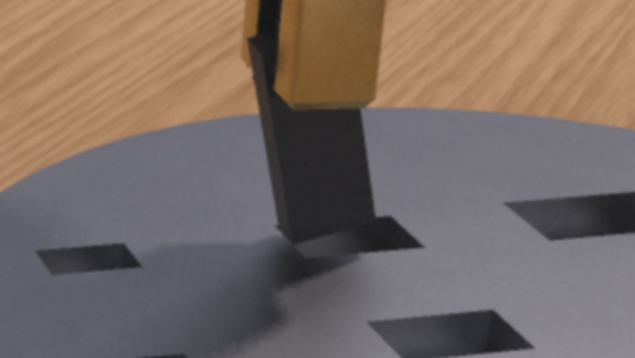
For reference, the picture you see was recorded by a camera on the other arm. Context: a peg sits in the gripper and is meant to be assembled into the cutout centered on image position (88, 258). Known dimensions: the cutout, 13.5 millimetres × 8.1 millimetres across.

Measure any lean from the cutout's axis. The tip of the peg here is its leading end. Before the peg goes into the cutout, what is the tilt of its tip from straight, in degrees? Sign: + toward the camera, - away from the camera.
-3.5°
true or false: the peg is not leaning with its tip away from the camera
false
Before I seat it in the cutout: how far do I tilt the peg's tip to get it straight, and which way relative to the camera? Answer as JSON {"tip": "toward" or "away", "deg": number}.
{"tip": "toward", "deg": 3.5}
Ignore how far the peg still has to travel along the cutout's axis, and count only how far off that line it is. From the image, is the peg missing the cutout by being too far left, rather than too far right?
No
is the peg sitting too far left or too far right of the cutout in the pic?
too far right
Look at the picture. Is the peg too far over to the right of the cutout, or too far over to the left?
right
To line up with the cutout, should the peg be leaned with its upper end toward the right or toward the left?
Its upper end should be leaned toward the right.
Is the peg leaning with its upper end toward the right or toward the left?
Its upper end is leaning toward the left.
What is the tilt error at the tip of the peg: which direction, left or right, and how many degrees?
Right, 14.9°
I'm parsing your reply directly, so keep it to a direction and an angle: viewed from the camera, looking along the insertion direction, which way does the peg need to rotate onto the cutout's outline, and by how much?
counterclockwise 6.5°
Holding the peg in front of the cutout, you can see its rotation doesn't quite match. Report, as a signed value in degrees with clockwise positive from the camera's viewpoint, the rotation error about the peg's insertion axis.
+6.5 degrees
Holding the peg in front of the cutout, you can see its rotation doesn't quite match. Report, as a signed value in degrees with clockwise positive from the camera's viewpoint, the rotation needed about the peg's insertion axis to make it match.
-6.5 degrees
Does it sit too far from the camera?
Yes.
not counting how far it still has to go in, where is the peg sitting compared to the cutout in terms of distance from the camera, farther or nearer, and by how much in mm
farther, 13 mm
